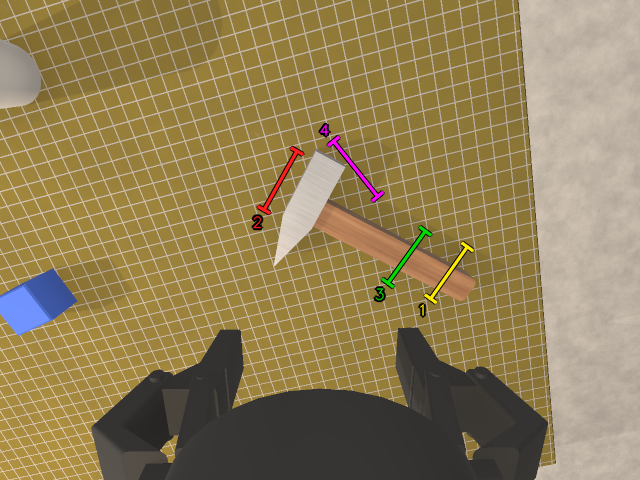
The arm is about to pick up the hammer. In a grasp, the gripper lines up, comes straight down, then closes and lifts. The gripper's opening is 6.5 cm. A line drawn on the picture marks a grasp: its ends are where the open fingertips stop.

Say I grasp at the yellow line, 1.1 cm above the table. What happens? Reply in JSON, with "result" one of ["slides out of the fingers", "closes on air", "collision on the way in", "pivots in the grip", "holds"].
{"result": "pivots in the grip"}
